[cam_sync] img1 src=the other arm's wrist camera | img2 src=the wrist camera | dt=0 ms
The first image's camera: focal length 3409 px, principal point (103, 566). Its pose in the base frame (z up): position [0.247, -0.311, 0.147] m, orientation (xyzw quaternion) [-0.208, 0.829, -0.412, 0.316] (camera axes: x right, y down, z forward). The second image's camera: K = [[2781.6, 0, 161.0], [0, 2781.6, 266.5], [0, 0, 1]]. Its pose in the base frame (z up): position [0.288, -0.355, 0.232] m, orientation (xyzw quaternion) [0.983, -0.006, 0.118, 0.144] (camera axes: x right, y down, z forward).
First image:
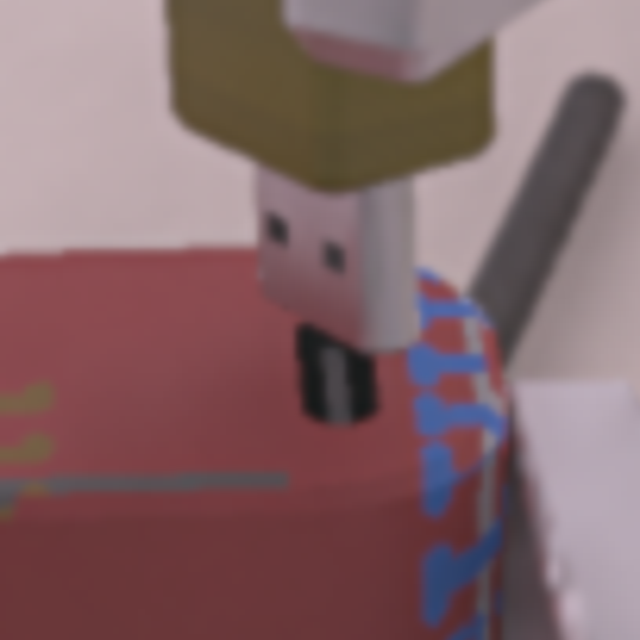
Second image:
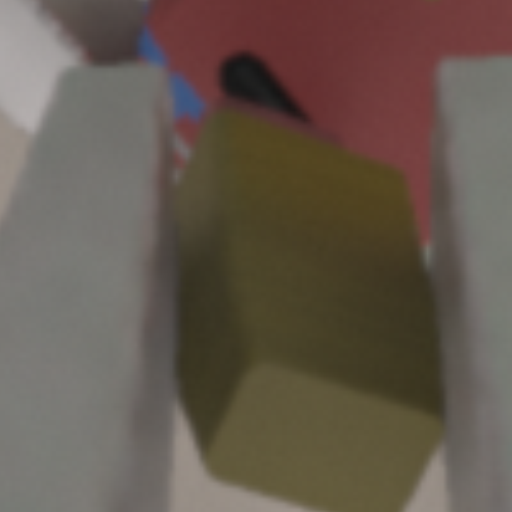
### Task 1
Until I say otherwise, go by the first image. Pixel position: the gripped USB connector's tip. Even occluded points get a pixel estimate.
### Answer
(338, 320)
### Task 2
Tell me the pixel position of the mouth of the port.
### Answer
(336, 369)
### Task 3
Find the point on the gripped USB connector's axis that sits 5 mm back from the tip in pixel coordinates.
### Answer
(333, 190)
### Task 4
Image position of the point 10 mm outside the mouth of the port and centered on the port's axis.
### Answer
(337, 117)
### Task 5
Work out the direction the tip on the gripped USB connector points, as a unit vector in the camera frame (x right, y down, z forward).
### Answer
[0.07, 0.89, 0.45]
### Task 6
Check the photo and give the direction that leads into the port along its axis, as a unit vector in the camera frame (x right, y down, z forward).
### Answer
[0.03, 0.86, 0.52]
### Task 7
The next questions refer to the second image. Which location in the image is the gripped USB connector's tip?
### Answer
(274, 132)
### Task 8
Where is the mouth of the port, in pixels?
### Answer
(275, 117)
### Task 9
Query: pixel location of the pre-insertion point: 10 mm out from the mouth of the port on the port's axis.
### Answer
(275, 199)
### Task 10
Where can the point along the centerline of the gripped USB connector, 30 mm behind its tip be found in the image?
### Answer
(323, 446)
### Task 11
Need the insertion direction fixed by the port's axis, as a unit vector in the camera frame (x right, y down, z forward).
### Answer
[0.04, -0.46, 0.89]
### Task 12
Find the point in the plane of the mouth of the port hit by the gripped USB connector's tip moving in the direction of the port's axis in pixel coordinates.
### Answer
(274, 117)
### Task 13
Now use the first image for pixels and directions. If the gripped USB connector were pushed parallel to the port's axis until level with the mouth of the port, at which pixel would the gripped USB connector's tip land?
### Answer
(337, 369)
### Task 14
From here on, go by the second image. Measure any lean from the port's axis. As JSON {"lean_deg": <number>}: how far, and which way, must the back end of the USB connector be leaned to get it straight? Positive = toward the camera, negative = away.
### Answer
{"lean_deg": 2}
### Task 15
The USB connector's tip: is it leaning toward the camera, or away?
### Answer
toward
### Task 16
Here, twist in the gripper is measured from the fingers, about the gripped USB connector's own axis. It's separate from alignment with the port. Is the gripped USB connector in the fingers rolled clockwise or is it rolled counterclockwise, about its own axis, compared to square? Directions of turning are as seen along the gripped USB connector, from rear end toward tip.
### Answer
Clockwise
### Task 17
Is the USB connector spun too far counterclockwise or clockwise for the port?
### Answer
Counterclockwise
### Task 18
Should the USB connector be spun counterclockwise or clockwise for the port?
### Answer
Clockwise
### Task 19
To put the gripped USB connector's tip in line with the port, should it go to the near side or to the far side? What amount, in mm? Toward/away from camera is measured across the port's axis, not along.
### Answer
0 mm
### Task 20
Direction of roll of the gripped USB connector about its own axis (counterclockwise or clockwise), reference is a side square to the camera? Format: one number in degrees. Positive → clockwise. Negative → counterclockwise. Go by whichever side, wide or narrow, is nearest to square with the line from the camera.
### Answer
31
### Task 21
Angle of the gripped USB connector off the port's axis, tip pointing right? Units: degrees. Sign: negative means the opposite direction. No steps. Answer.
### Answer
-4
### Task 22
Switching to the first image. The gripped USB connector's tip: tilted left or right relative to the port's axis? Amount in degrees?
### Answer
Right, 2°
